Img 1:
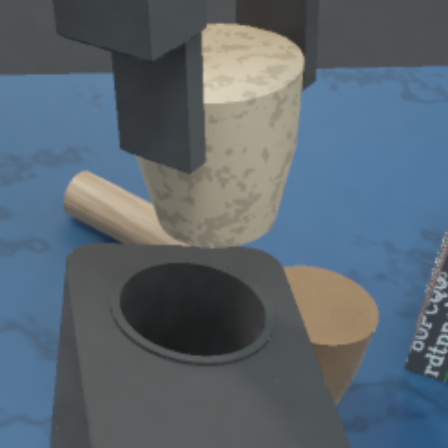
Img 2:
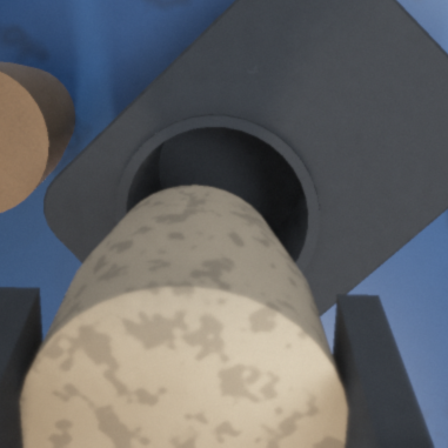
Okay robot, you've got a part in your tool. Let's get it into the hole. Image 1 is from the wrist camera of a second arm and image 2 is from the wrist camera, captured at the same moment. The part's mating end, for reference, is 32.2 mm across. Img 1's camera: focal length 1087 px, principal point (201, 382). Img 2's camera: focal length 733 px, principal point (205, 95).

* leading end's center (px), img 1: (217, 214)
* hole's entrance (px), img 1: (193, 307)
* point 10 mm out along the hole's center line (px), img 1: (200, 271)
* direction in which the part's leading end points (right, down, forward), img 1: [0.03, 0.75, 0.66]
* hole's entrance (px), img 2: (215, 216)
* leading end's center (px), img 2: (194, 261)
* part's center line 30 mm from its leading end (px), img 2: (184, 405)
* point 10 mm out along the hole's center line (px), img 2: (209, 235)
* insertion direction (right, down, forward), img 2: [0.12, -0.14, 0.98]
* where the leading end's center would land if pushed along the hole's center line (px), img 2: (212, 211)
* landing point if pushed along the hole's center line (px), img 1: (198, 307)
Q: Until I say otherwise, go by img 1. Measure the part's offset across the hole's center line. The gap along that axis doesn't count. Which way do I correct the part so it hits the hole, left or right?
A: left
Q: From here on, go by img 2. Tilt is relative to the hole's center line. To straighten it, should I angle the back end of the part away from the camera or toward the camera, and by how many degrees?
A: Toward the camera, 7 degrees
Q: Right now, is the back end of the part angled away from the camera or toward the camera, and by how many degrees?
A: Away from the camera, 7 degrees
